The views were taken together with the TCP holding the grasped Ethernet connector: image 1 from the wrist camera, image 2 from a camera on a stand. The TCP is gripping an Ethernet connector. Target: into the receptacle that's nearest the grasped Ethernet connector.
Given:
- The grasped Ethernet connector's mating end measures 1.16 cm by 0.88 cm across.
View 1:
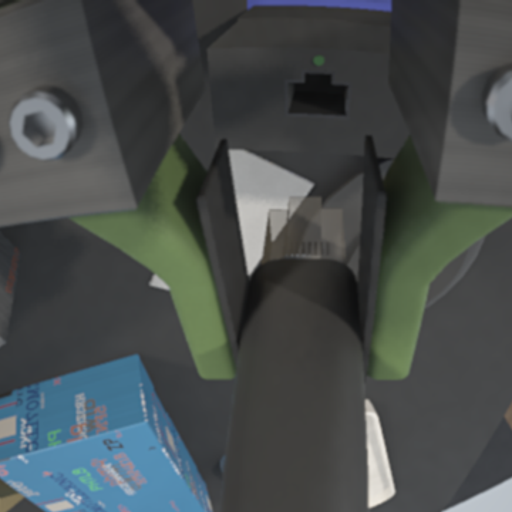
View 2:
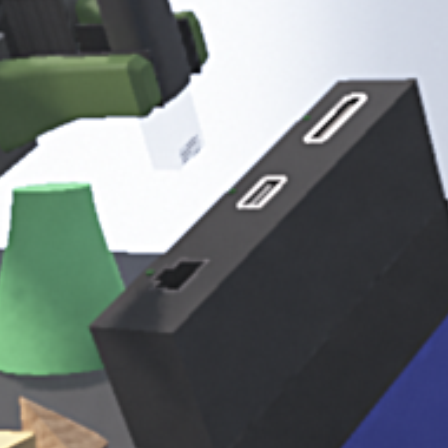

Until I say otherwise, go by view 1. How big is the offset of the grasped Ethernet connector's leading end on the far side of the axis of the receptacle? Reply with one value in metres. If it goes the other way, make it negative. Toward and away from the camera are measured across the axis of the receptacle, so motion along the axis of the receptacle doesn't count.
0.0112
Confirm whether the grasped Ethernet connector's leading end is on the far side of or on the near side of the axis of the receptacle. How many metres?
far side, 0.0112 m
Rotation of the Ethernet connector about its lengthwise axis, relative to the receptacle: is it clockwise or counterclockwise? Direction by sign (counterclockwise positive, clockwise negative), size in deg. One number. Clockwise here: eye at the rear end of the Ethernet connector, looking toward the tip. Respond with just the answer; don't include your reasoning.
3
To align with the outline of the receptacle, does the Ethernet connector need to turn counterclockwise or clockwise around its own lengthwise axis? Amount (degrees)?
clockwise, 3 deg
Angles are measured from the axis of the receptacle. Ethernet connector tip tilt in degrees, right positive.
-2
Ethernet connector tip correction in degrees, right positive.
2
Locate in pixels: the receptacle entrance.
x=317, y=99
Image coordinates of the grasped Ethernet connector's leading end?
x=306, y=224
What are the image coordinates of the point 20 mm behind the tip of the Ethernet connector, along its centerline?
x=302, y=313
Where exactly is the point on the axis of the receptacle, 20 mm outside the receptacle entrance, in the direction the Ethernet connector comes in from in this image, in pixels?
x=313, y=137
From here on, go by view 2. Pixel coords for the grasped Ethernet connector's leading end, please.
x=180, y=159
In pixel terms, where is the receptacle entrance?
x=180, y=275
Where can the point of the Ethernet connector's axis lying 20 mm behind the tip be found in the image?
x=154, y=71
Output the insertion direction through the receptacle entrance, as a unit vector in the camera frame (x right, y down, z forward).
[0.28, 0.79, 0.55]
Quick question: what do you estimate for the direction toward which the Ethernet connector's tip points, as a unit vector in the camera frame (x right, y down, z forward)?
[0.26, 0.81, 0.53]
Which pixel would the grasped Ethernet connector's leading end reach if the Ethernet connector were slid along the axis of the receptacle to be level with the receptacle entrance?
x=219, y=278
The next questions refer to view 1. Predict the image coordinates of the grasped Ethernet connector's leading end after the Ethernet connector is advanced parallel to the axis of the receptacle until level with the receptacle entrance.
x=314, y=147
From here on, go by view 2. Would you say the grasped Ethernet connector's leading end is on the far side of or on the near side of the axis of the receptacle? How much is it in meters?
near side, 0.0078 m
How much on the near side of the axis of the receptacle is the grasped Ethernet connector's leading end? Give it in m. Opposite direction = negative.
0.0078
